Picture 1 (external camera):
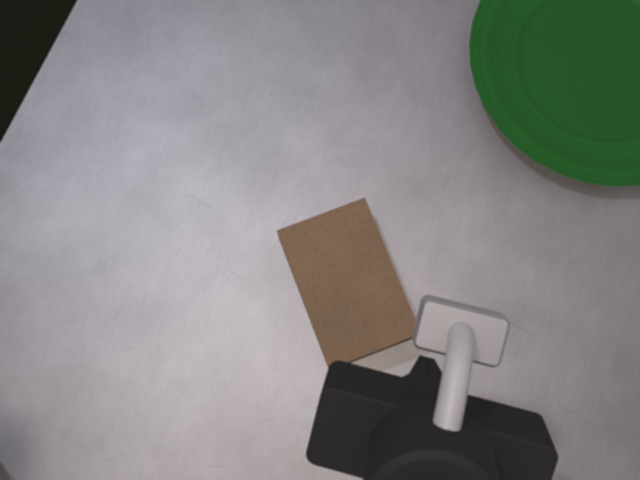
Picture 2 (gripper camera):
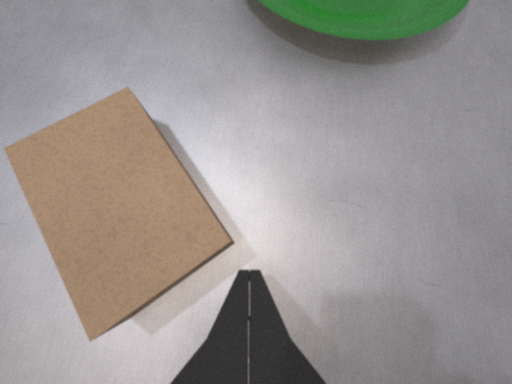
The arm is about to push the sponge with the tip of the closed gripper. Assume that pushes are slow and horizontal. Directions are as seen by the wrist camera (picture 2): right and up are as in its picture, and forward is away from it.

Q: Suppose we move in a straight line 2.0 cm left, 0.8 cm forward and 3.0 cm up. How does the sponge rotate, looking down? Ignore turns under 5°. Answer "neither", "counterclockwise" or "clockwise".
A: counterclockwise

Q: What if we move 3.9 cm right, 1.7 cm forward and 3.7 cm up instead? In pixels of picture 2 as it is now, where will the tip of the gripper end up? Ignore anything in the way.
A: (315, 206)

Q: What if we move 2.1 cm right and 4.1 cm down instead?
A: (289, 358)

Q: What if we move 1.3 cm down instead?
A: (249, 305)

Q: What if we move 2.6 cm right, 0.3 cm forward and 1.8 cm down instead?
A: (298, 312)
